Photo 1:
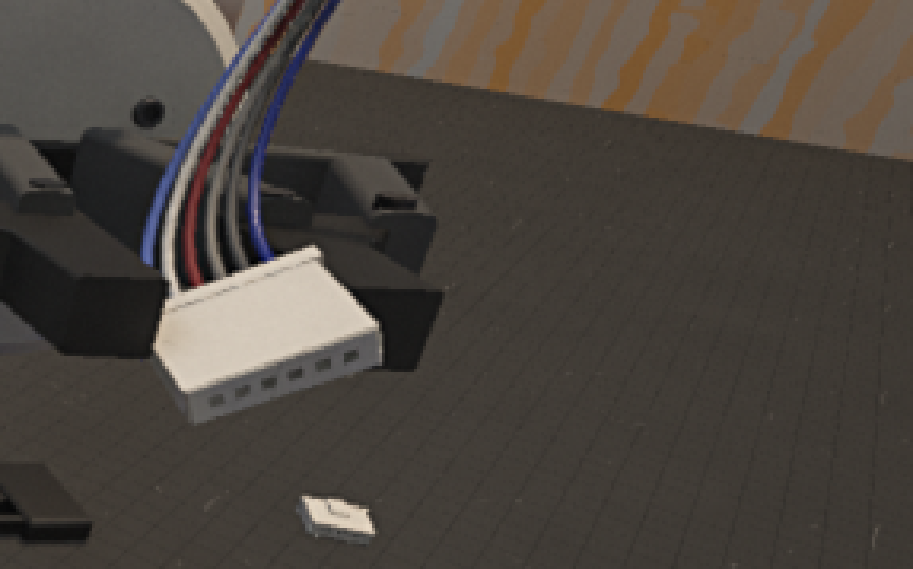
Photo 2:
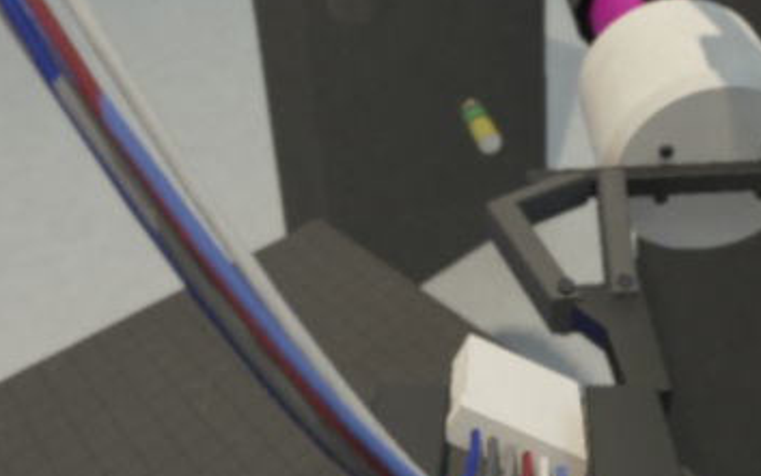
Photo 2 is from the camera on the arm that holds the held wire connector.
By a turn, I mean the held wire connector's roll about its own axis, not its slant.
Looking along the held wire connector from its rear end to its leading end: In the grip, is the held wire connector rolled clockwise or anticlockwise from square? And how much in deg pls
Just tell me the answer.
28° clockwise

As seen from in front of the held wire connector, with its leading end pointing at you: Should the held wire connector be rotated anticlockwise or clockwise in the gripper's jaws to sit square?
clockwise

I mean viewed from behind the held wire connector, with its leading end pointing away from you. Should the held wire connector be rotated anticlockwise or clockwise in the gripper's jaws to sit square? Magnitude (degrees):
28° anticlockwise

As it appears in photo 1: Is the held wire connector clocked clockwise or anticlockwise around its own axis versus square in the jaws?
anticlockwise
